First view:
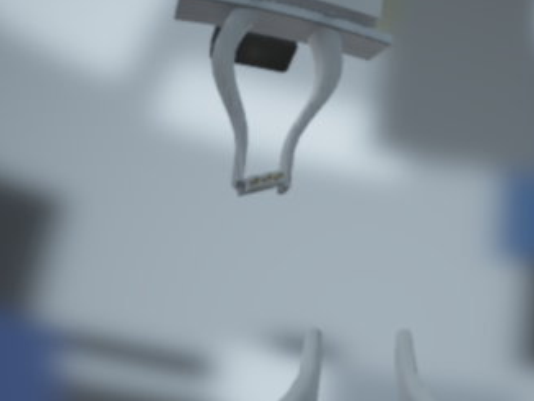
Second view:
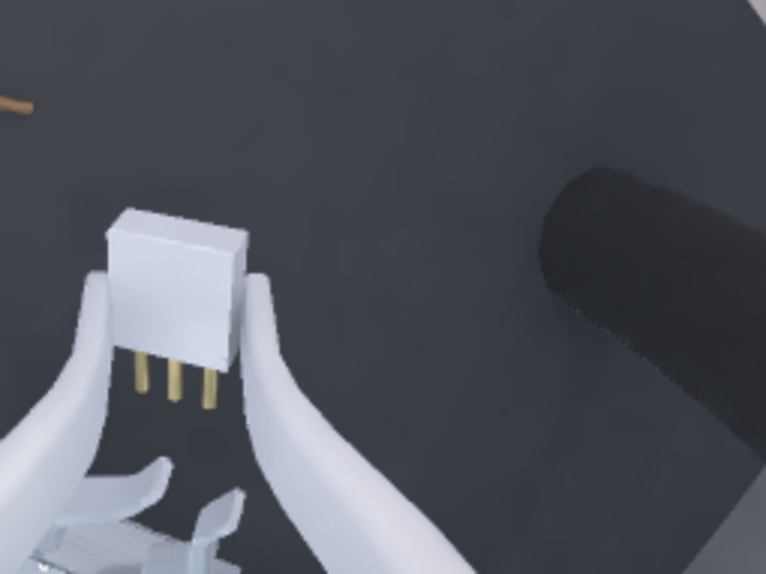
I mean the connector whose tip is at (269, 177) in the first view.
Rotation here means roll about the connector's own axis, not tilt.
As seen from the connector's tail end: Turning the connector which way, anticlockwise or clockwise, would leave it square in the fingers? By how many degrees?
anticlockwise, 20°
